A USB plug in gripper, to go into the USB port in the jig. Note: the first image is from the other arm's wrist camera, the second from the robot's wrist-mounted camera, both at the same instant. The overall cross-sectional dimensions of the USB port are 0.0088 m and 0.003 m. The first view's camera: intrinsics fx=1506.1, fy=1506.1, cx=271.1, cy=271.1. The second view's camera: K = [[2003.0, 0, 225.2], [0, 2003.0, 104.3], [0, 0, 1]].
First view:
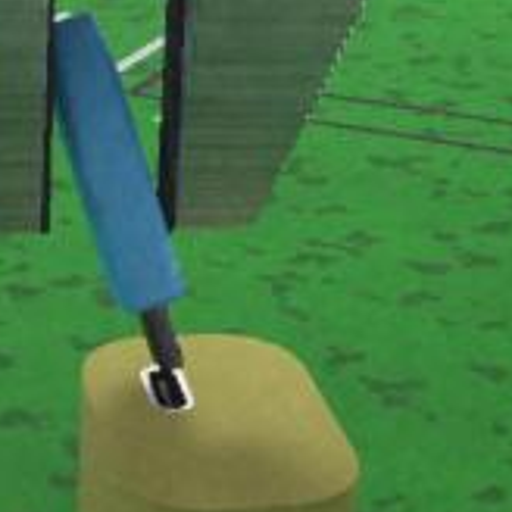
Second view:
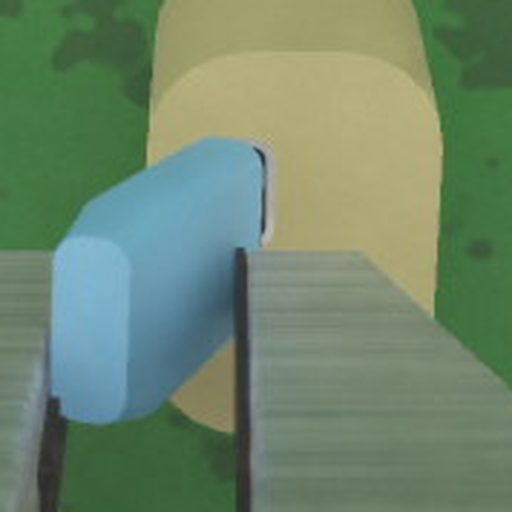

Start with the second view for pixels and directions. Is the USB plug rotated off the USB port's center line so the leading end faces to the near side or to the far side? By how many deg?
far side, 17°

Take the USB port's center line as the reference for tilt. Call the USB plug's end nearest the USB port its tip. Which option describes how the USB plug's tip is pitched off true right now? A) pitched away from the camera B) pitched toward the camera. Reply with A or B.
A

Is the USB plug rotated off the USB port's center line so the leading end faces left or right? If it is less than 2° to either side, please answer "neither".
right

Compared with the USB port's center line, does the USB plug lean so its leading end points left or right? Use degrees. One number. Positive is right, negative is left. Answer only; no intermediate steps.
17
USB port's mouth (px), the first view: (167, 388)
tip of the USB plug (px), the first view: (168, 363)
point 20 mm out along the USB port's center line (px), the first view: (177, 201)
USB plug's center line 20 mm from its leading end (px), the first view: (109, 171)
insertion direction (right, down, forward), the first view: [-0.08, 0.92, 0.38]
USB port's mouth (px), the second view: (247, 194)
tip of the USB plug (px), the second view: (248, 213)
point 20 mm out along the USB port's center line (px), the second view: (250, 329)
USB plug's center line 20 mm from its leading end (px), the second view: (166, 273)
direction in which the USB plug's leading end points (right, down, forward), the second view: [0.29, -0.16, 0.94]
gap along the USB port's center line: 2.9 mm
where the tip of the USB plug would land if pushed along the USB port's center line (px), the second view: (247, 195)
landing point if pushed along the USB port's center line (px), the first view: (167, 389)
